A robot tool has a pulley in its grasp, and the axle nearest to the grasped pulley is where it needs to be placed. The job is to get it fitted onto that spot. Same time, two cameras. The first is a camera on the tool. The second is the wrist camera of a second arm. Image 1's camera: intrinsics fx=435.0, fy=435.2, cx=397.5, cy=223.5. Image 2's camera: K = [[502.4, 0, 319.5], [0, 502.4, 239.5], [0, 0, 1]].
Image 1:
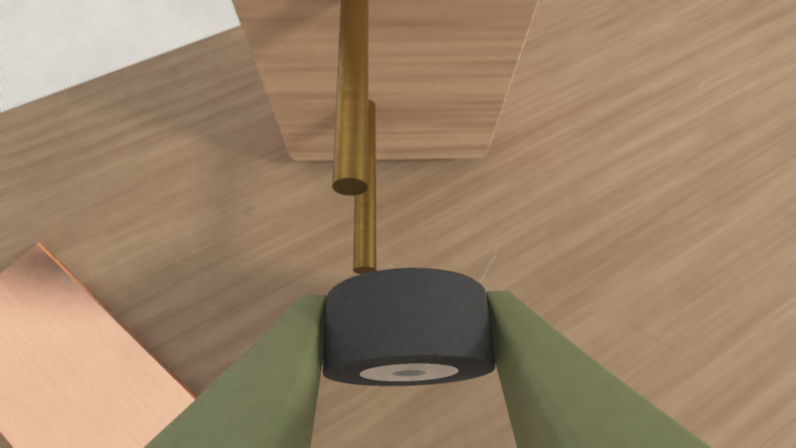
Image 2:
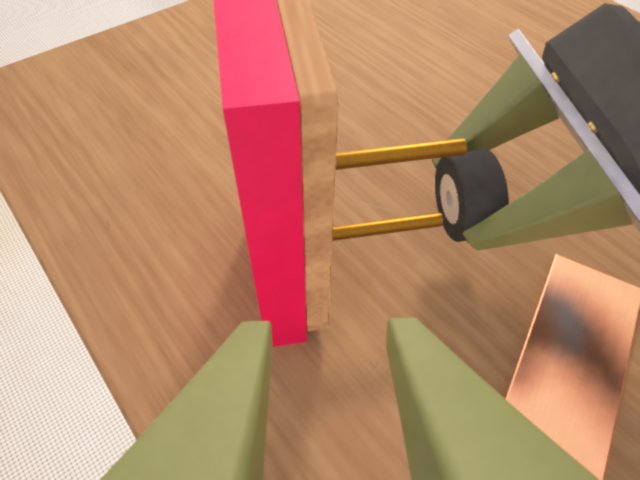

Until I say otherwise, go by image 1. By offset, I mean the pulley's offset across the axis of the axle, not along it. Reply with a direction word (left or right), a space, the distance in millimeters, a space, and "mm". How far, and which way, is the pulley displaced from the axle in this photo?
right 11.7 mm
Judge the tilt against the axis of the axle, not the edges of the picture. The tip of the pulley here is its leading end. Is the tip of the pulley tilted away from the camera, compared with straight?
Yes
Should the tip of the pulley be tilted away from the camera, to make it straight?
No
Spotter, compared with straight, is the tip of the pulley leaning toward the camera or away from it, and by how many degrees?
Away from the camera, 3°
